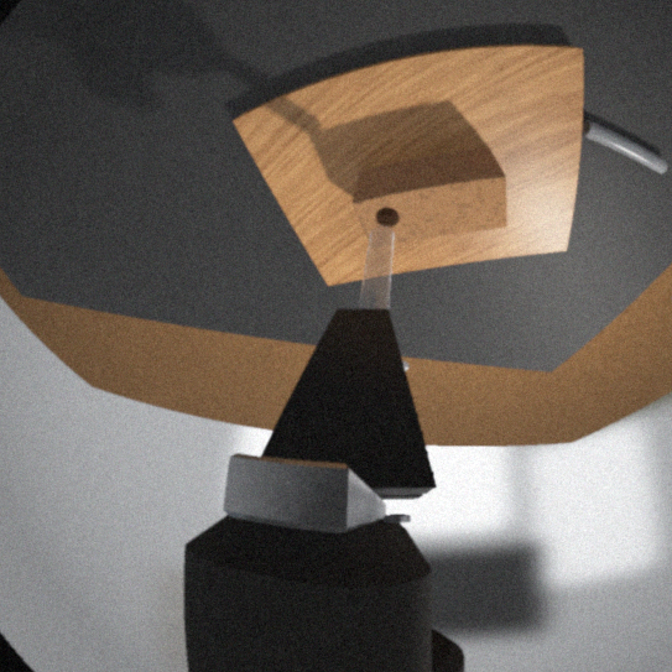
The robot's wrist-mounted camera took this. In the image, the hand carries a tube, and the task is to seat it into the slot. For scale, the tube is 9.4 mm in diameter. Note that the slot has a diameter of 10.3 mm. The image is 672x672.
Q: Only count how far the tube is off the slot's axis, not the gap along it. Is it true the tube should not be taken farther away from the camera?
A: No
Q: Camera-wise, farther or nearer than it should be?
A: Nearer
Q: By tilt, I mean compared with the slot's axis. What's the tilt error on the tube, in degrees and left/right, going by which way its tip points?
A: 2° right
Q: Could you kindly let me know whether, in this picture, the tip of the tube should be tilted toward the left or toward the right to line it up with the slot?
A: The tip should be tilted toward the left.
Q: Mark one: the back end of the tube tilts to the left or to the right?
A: left
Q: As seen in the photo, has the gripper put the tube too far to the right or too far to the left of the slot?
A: It has put it too far to the left.
